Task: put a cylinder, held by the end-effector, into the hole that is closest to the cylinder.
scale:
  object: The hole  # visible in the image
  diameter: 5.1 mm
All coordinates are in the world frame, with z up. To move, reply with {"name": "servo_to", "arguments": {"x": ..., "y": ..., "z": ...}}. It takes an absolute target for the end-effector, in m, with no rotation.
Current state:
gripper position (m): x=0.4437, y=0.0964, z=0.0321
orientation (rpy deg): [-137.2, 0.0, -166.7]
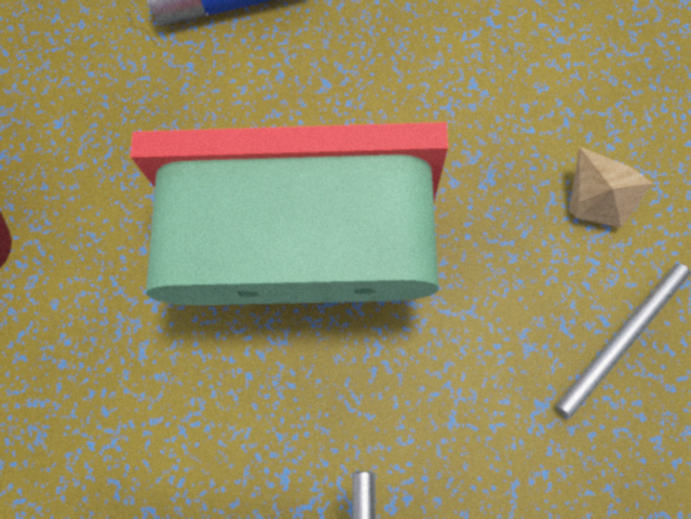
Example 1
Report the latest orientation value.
[-137.2, 0.0, -166.7]
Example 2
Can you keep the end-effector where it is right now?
{"name": "servo_to", "arguments": {"x": 0.4437, "y": 0.0964, "z": 0.0321}}
